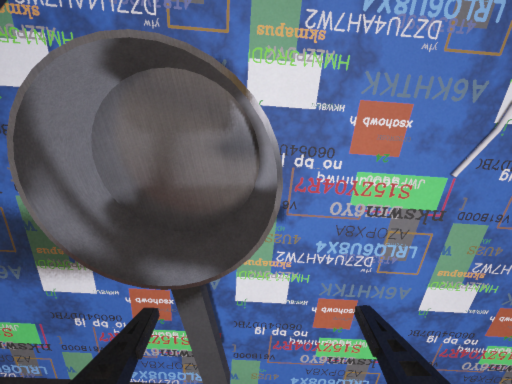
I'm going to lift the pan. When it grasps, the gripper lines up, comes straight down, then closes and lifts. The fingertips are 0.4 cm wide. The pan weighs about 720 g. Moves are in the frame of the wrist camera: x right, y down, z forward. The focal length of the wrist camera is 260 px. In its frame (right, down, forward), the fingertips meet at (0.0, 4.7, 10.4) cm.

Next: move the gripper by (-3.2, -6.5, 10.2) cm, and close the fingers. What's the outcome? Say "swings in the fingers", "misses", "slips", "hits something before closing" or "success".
hits something before closing

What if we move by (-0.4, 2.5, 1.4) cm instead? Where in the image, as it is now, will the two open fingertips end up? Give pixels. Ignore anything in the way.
(161, 352) and (333, 350)

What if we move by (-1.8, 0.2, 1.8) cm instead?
(135, 298) and (301, 296)

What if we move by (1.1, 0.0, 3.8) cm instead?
(205, 279) and (348, 278)

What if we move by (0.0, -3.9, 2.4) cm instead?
(177, 210) and (335, 208)
